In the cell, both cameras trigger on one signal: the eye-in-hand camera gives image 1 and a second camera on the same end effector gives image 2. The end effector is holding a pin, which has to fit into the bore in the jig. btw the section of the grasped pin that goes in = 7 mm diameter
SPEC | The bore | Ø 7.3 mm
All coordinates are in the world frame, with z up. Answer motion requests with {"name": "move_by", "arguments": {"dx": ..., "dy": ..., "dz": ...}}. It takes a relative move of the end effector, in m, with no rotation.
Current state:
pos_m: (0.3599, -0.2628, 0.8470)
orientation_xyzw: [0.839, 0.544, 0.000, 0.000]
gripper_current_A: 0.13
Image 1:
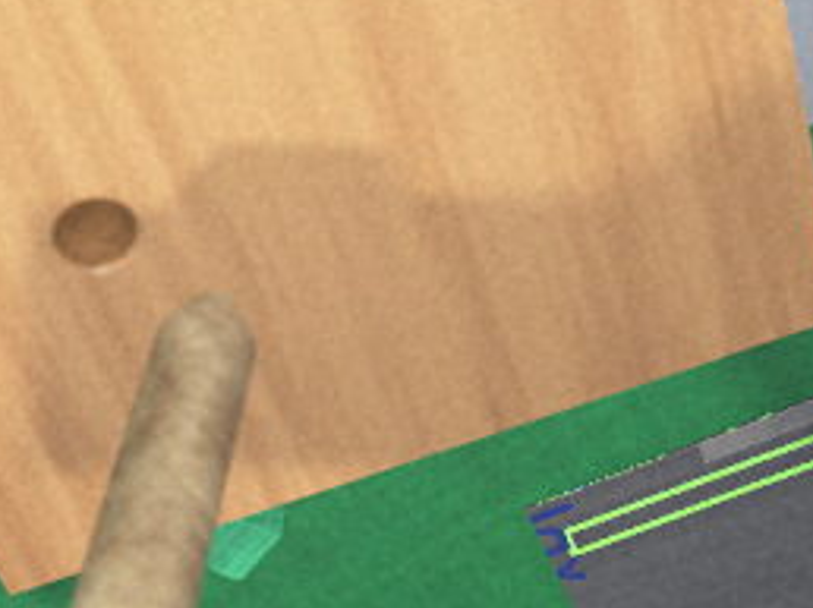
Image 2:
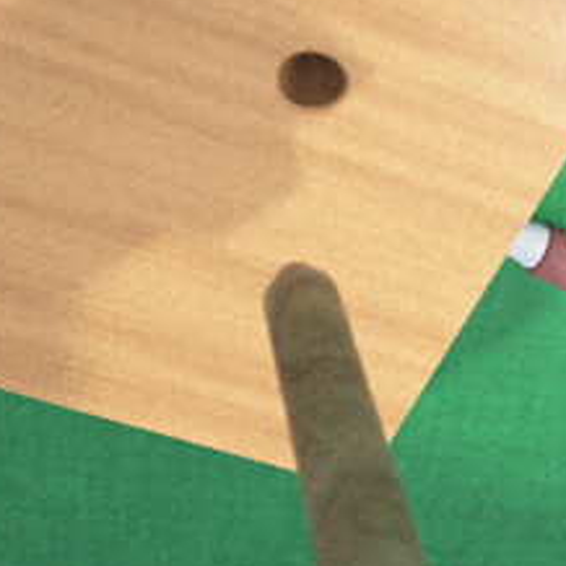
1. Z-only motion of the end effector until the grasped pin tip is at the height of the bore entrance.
{"name": "move_by", "arguments": {"dx": 0.0000, "dy": 0.0000, "dz": -0.0190}}
